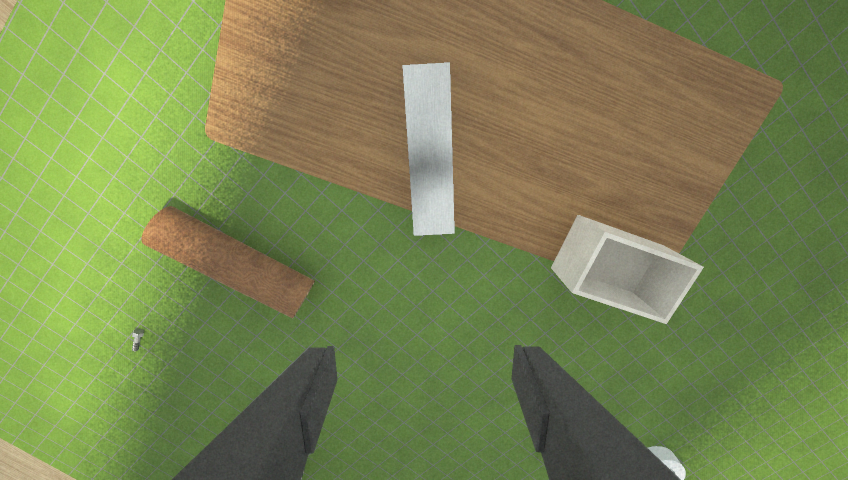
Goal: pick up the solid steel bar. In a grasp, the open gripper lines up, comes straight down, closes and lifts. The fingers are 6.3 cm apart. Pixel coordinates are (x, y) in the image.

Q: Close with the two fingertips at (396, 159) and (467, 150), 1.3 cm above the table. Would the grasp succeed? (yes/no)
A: yes

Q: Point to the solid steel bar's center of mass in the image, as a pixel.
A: (430, 154)
